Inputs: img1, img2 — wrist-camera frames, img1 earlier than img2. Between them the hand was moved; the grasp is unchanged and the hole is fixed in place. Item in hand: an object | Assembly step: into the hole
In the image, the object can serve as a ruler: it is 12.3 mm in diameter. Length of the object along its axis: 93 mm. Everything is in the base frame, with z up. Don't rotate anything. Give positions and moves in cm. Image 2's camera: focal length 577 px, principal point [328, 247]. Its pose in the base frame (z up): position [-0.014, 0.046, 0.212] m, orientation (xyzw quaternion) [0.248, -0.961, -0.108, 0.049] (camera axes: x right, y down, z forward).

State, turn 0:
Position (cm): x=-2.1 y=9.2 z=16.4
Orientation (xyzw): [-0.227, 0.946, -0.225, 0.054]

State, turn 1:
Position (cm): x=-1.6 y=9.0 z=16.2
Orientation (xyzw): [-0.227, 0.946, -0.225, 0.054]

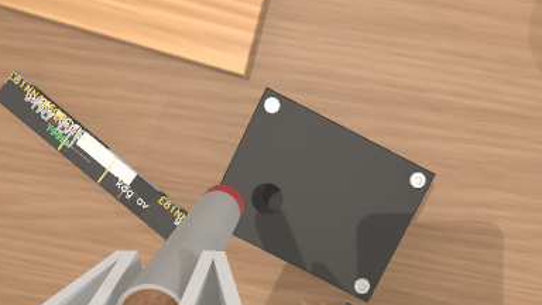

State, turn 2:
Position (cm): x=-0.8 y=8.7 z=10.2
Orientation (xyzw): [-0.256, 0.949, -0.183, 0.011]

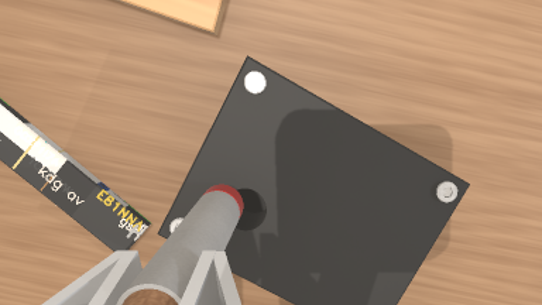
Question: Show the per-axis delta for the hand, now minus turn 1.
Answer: x=0.8 y=-0.3 z=-6.0
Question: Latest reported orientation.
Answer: [-0.256, 0.949, -0.183, 0.011]
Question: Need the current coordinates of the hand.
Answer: x=-0.8 y=8.7 z=10.2
